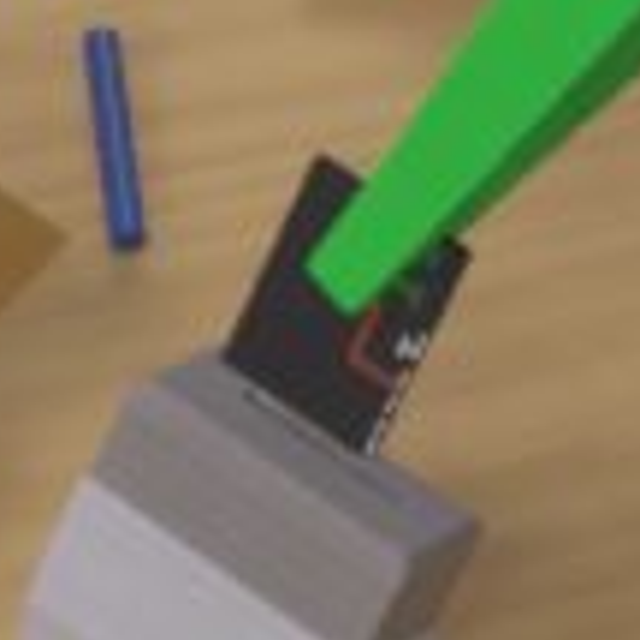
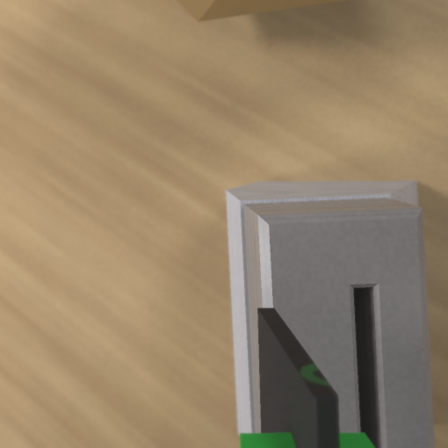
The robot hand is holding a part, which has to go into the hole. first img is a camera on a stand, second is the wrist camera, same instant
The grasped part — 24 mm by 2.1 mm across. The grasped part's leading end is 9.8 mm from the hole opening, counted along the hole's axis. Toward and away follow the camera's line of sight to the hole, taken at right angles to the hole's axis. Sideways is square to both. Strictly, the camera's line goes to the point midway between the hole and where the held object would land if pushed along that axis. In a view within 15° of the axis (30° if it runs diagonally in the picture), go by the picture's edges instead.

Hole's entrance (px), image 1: (324,444)
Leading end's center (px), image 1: (295,409)
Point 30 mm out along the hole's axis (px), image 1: (417,257)
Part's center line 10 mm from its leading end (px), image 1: (325,345)
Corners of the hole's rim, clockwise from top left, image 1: (245,396), (255,391), (404,493), (395,499)
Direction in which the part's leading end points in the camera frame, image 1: [-0.31, 0.82, 0.48]
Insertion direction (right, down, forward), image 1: [-0.31, 0.82, 0.48]
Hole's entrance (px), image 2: (369,377)
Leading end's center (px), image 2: (268,402)
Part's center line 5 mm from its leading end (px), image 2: (275,417)
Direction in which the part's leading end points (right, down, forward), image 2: [0.06, 0.01, 1.00]
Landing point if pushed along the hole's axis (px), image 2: (256,376)
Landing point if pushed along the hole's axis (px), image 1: (265,470)
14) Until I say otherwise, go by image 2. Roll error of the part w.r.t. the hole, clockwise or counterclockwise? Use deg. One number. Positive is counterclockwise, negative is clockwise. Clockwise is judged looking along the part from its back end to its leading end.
-1
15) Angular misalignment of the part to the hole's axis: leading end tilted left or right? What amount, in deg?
0°
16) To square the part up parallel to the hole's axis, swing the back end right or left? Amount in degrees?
0°
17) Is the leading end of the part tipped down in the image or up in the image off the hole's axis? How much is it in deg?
0°
